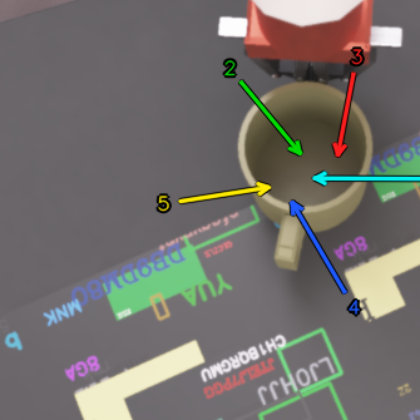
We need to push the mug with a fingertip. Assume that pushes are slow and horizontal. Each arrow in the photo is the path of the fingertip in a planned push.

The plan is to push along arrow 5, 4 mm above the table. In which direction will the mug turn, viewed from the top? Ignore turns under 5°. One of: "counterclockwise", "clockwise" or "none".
none
